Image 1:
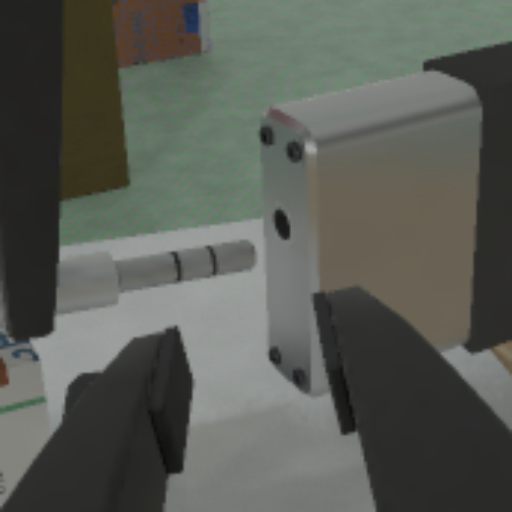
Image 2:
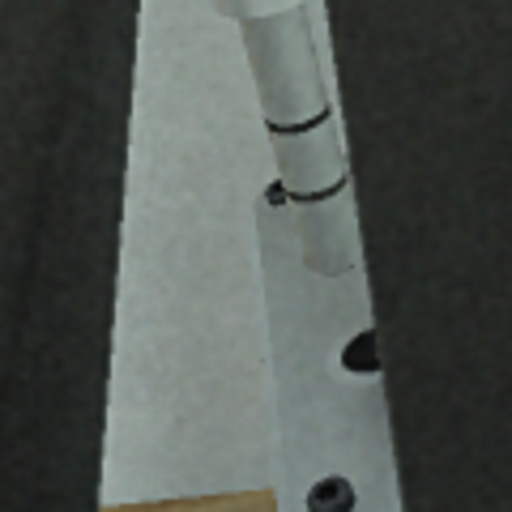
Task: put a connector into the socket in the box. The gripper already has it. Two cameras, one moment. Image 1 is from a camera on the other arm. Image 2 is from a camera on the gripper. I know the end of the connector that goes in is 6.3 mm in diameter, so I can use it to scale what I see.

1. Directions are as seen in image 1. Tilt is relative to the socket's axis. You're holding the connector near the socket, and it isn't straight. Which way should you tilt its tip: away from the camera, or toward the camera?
away
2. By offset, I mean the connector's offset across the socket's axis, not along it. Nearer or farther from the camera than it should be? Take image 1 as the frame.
farther
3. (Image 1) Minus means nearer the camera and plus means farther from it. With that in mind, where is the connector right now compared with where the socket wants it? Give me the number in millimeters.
+1.5 mm
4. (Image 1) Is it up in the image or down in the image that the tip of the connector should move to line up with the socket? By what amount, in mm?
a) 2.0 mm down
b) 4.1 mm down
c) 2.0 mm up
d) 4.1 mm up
d
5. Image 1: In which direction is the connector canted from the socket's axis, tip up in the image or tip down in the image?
down
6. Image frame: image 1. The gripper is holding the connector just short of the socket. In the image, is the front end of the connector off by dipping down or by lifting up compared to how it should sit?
down
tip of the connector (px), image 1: [252, 254]
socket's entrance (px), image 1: [282, 224]
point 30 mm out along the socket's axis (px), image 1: [150, 261]
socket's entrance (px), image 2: [373, 350]
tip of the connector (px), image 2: [335, 260]
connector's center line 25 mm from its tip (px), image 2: [277, 36]
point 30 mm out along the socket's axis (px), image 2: [269, 79]
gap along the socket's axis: 7.7 mm
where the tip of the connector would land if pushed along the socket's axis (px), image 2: [361, 326]
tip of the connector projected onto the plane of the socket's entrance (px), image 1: [284, 244]
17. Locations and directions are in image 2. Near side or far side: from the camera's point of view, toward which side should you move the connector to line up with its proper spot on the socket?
Near side
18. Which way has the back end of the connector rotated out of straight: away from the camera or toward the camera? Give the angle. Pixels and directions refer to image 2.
Toward the camera, 4°
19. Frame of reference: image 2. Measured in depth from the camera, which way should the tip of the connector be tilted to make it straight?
Toward the camera
